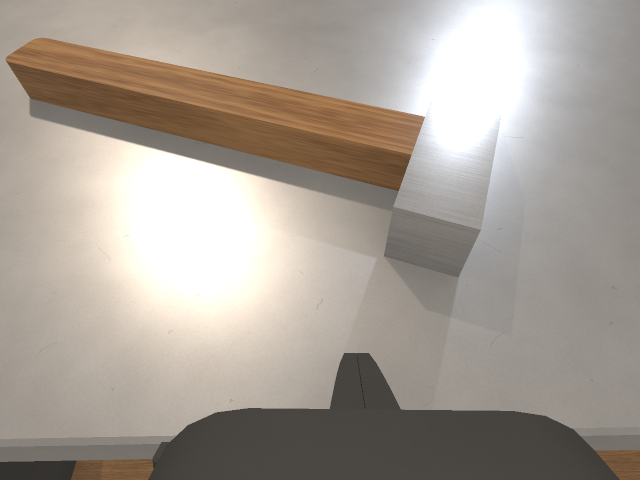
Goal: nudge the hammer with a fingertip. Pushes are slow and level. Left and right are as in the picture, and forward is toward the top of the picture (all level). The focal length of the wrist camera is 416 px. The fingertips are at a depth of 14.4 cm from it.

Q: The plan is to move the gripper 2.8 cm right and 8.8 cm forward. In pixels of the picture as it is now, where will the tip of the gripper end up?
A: (406, 182)

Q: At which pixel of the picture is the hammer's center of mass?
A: (417, 155)

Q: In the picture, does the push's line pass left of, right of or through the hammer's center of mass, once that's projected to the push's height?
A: Through it

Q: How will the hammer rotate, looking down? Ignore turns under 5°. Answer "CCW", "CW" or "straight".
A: straight
